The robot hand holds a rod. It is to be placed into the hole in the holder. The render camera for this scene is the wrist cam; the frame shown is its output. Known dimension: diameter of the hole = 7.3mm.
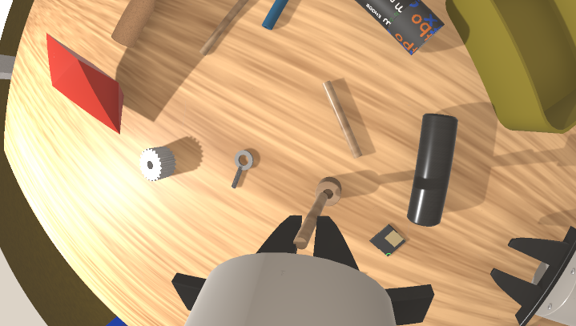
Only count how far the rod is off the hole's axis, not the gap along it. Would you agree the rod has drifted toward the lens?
No

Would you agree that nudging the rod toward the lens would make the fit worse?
No

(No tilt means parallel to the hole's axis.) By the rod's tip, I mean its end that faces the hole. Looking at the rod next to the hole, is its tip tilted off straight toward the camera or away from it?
Its tip is tilted off toward the camera.

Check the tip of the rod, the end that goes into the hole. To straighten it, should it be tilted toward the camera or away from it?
Away from it

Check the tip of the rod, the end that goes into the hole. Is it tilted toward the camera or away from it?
Toward the camera

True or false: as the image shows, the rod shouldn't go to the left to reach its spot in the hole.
True

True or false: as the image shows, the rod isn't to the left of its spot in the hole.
False

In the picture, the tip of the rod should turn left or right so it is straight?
left

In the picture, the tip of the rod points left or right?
right

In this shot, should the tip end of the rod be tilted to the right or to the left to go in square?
It should be tilted to the left.
